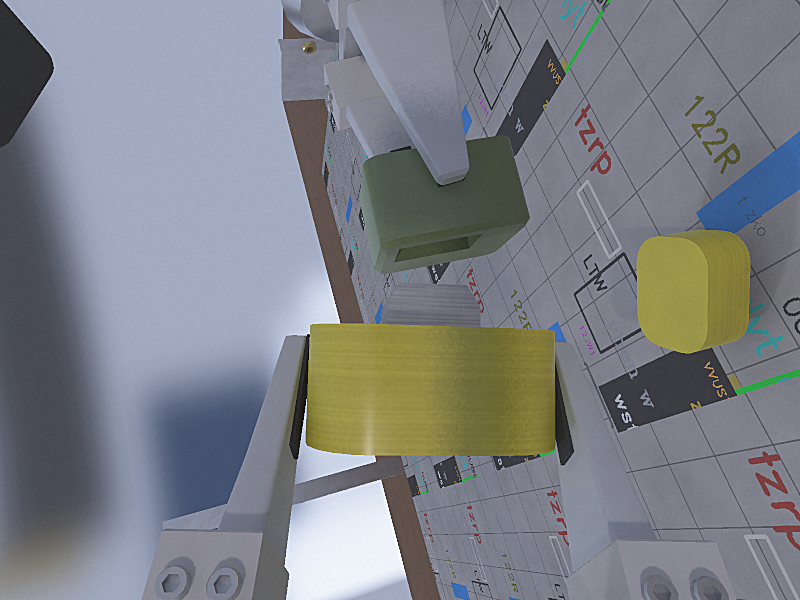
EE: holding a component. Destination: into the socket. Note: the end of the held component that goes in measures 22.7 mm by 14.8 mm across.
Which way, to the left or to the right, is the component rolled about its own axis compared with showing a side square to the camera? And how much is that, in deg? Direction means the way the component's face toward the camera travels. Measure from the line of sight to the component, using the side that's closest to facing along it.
right, 10°

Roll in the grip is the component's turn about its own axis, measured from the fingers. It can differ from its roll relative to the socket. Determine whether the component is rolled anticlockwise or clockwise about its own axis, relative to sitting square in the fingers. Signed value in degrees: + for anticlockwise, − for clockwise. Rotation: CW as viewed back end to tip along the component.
-6

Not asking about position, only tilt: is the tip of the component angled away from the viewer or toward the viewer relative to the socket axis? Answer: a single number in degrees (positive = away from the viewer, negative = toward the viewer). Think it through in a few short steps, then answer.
If it were straight, the component would be seen about 81° from end-on
It's seen about 83° from end-on
Its back end leans 83 - 81 = 2° away from the viewer, so its tip points toward the viewer
Answer: -2

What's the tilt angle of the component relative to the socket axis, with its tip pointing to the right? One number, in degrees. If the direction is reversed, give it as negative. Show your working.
Tip at (429, 286)
30 mm back along its center line: (426, 406)
If it were straight, that would be at (456, 404)
The difference has a component of 29.1 px to the left
At about 4.05 px/mm, that's 29.1 / 4.05 = 7.2 mm
Its back end leans asin(7.2 / 30) = 14° that way, so its tip points to the right
Answer: 14

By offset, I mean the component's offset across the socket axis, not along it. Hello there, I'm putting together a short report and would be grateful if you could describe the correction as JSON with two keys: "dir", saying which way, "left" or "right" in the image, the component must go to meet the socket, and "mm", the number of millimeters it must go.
{"dir": "right", "mm": 4.2}

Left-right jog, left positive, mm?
-4.2 mm

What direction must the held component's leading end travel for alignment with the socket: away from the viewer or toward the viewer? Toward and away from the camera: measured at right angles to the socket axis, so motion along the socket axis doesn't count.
away

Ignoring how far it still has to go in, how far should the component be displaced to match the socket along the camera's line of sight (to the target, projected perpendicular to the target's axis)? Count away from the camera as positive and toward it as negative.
+13.0 mm

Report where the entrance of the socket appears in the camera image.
(436, 248)

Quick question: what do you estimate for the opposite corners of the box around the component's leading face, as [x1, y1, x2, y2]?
[393, 282, 467, 290]

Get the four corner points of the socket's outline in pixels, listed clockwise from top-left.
(399, 248), (483, 233), (469, 248), (393, 262)

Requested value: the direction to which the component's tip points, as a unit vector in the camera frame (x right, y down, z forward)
[0.03, -0.99, 0.10]

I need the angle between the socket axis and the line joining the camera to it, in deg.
77°

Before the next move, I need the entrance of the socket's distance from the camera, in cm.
14.5 cm

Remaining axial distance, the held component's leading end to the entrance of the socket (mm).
12.0 mm

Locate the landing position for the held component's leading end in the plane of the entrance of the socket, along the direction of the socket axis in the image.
(419, 241)
